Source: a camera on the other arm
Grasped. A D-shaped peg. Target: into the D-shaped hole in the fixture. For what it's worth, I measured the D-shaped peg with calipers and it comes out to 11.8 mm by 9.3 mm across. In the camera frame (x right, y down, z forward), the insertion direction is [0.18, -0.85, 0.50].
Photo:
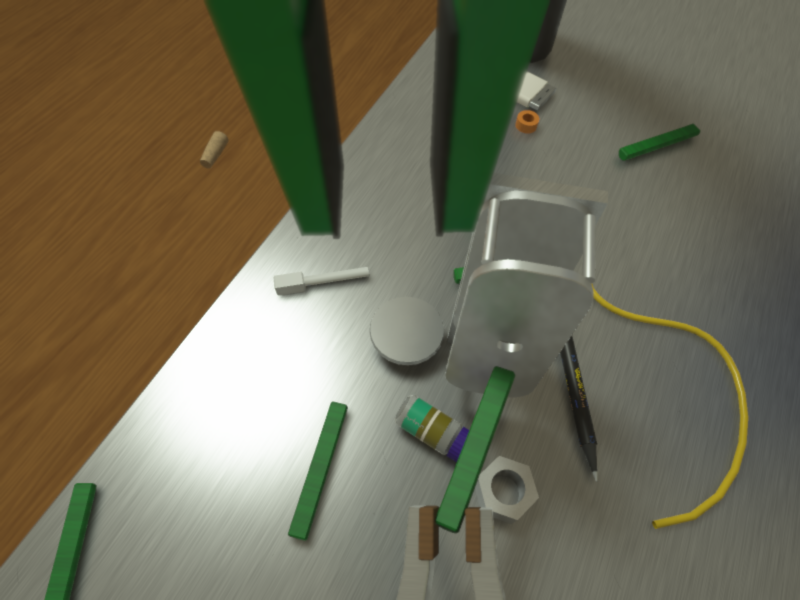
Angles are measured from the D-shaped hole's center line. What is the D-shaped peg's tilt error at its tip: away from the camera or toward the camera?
The tip is off by 2° away from the camera.
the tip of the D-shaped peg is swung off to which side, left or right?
right
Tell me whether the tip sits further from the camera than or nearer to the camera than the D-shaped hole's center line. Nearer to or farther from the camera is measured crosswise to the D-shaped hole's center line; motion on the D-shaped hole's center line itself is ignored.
Further
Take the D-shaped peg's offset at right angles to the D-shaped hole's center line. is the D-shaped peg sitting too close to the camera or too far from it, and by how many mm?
too far from the camera, 8.8 mm
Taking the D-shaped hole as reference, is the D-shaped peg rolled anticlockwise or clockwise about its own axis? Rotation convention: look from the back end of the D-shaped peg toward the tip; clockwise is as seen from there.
Anticlockwise
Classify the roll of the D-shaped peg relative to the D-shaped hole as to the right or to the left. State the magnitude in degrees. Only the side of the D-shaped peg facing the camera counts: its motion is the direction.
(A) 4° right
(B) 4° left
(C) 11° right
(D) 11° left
D
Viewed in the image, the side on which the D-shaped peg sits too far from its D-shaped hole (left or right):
Left
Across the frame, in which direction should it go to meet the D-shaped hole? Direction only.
right
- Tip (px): (504, 370)
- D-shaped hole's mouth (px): (509, 345)
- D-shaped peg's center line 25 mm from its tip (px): (488, 413)
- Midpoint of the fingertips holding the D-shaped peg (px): (451, 507)
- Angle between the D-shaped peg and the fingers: 26°
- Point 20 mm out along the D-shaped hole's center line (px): (506, 382)
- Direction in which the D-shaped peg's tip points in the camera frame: [0.40, -0.78, 0.47]
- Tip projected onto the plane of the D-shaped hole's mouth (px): (506, 353)
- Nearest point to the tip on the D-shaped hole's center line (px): (507, 363)
